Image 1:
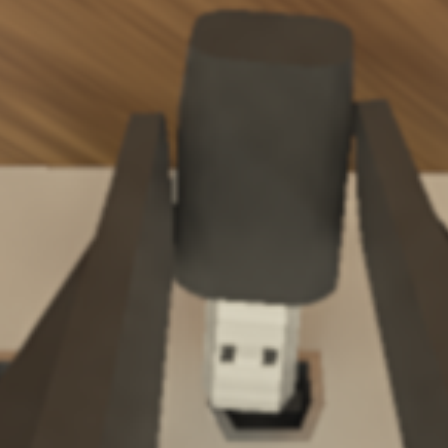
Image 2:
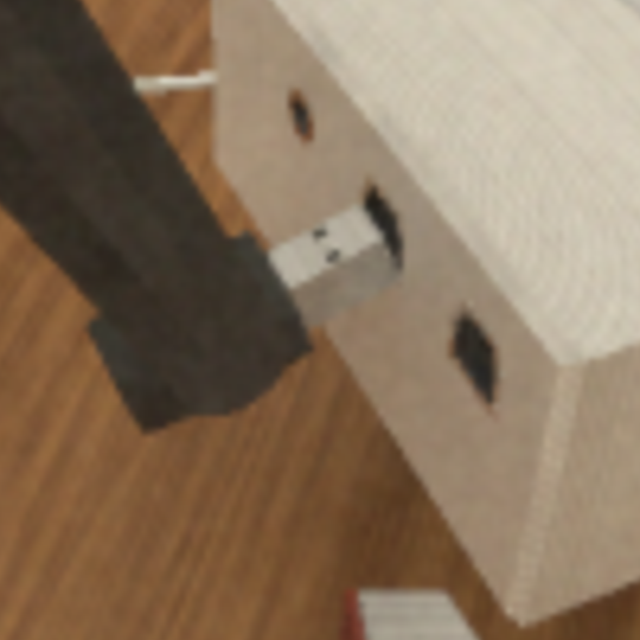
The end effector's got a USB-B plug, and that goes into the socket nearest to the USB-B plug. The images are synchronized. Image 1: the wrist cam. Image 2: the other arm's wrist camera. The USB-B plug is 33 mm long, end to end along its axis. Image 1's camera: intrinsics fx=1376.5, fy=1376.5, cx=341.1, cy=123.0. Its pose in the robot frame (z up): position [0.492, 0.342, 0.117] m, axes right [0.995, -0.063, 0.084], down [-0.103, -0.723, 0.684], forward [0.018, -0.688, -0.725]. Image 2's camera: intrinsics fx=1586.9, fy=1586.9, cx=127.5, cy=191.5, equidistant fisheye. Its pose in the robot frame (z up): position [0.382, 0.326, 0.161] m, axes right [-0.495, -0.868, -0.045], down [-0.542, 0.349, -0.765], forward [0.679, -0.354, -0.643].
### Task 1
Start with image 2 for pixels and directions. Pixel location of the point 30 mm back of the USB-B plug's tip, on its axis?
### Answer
(138, 367)

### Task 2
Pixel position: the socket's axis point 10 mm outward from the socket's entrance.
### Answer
(300, 249)

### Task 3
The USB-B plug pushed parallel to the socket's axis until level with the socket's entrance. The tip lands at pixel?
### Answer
(388, 235)

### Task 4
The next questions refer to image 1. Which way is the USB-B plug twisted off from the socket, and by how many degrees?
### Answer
Clockwise, 7°

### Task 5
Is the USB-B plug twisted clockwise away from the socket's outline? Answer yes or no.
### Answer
Yes

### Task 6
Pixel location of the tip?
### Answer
(248, 386)

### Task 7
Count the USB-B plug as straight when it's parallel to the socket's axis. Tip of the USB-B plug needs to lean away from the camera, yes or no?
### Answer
Yes

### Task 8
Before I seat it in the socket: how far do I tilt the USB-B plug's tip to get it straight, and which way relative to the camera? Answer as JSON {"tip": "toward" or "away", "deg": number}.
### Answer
{"tip": "away", "deg": 18}

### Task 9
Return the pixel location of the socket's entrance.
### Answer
(266, 395)

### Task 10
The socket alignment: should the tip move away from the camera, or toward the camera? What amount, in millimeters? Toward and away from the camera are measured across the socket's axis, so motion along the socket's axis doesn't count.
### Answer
0 mm

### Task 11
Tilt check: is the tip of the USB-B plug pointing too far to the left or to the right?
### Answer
right

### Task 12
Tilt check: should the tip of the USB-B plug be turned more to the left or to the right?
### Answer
left

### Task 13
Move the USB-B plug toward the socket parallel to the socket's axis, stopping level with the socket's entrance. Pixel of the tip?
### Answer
(247, 395)

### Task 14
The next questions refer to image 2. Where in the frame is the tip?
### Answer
(377, 238)

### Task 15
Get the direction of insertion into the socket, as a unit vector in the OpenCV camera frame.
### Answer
[0.94, -0.25, 0.23]

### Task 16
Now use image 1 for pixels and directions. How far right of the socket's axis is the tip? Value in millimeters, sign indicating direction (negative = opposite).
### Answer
-2

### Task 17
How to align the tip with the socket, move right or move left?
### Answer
right

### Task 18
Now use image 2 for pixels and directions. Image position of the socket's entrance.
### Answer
(381, 225)

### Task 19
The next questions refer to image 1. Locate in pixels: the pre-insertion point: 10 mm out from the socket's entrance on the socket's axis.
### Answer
(274, 323)

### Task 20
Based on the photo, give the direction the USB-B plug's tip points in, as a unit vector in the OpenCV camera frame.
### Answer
[-0.09, 0.91, 0.41]

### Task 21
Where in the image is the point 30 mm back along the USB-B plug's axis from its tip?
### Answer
(270, 71)
